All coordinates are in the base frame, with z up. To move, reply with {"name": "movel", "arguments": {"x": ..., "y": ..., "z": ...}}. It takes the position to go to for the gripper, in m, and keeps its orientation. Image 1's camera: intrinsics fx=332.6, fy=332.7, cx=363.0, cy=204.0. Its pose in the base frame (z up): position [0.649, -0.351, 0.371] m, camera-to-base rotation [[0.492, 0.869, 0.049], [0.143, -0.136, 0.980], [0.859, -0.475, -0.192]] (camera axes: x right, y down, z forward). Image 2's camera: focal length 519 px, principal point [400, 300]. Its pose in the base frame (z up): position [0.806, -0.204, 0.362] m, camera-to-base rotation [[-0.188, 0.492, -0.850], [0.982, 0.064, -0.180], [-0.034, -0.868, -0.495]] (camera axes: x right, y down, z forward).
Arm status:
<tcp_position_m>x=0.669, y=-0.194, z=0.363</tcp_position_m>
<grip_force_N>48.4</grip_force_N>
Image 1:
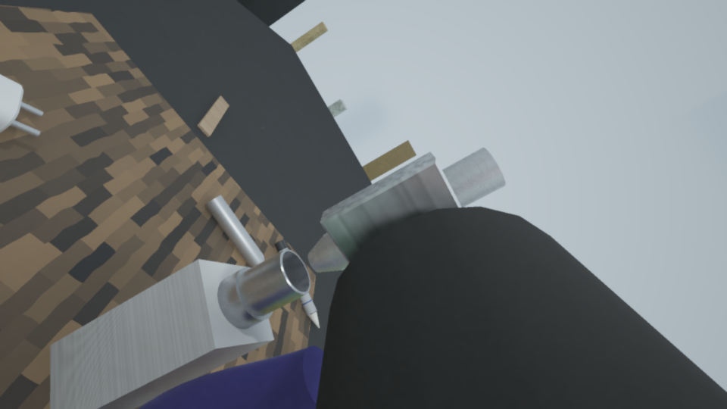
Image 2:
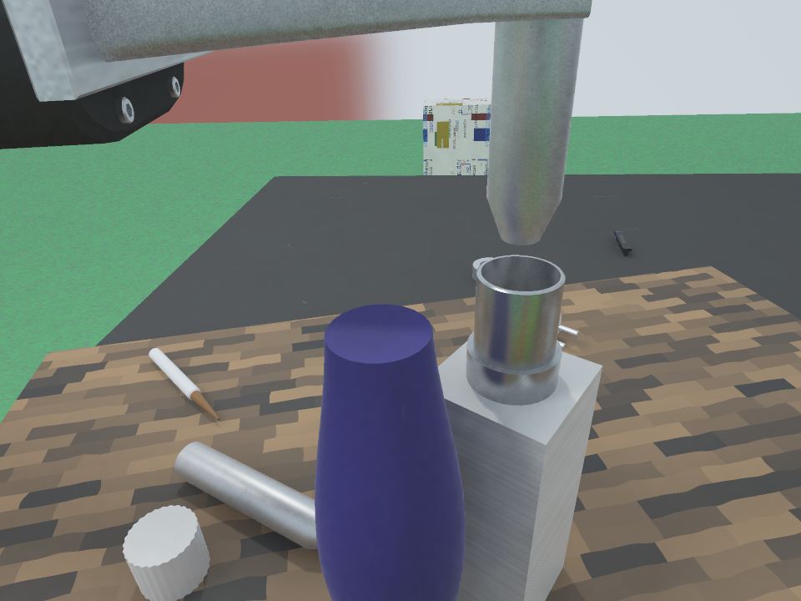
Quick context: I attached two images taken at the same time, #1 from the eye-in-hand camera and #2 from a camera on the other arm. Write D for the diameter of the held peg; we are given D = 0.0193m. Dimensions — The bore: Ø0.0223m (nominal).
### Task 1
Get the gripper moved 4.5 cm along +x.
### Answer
{"name": "movel", "arguments": {"x": 0.714, "y": -0.194, "z": 0.363}}
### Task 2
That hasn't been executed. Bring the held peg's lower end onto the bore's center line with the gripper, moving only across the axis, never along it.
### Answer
{"name": "movel", "arguments": {"x": 0.669, "y": -0.193, "z": 0.363}}
